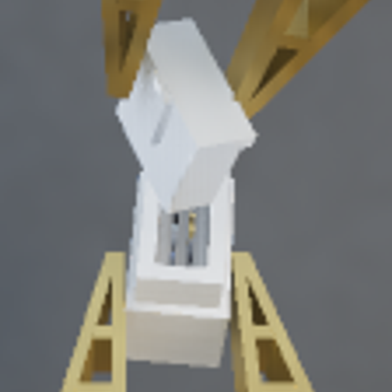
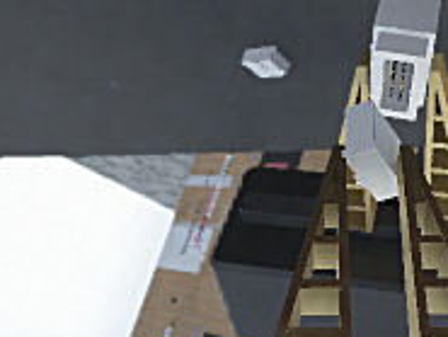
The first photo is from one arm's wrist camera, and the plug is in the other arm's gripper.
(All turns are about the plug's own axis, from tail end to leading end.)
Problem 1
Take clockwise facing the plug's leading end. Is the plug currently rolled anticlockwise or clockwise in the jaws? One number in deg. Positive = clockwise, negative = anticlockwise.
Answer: 28
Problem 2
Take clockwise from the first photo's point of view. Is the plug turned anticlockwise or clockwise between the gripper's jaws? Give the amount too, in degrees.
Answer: 28 degrees anticlockwise
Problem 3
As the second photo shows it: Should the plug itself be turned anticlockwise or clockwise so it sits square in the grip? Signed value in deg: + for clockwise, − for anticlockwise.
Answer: 28
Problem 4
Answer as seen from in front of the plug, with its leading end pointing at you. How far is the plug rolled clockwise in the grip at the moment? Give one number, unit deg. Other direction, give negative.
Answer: 28
